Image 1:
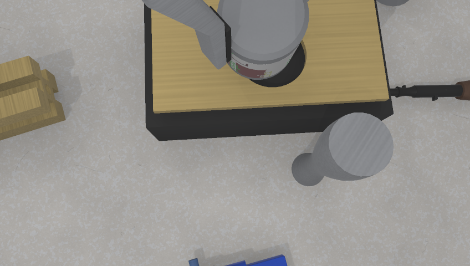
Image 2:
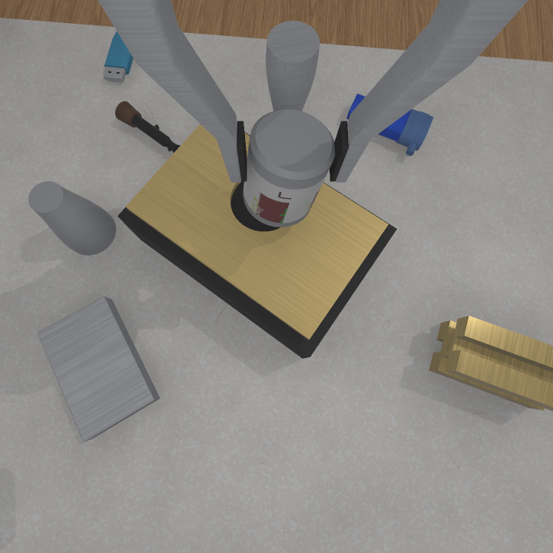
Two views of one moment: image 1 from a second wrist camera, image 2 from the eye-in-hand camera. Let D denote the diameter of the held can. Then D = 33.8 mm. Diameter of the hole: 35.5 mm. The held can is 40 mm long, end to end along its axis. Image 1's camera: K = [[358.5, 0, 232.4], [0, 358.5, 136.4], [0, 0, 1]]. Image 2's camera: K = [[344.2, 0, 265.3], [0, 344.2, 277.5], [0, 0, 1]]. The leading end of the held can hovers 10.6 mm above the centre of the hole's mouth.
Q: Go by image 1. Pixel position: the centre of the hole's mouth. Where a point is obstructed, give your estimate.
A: [271, 53]

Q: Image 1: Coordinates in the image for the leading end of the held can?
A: [257, 45]

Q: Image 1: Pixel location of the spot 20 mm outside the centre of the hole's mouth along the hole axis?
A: [277, 34]

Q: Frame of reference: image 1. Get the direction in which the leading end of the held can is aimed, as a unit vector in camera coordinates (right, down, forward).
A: [0.01, 0.03, 1.00]

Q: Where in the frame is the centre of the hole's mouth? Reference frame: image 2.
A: [264, 200]

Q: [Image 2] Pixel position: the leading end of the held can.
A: [277, 198]

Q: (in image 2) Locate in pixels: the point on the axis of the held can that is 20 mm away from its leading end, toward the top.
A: [284, 172]

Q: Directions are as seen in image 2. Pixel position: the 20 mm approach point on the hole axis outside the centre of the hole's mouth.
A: [263, 179]

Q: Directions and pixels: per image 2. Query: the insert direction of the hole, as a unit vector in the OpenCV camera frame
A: [0.00, 0.25, 0.97]

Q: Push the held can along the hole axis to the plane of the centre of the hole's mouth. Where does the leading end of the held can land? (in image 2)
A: [276, 208]

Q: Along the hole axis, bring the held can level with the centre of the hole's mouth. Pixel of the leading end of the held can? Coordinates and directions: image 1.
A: [255, 54]

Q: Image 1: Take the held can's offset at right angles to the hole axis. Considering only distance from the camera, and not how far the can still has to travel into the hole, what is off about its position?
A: It is too close to the camera

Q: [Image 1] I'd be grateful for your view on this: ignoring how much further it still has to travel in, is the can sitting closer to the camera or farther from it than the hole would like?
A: closer

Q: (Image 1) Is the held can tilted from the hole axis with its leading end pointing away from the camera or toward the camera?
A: Away

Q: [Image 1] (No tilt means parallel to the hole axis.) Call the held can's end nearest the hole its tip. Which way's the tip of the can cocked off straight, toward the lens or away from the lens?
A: Away
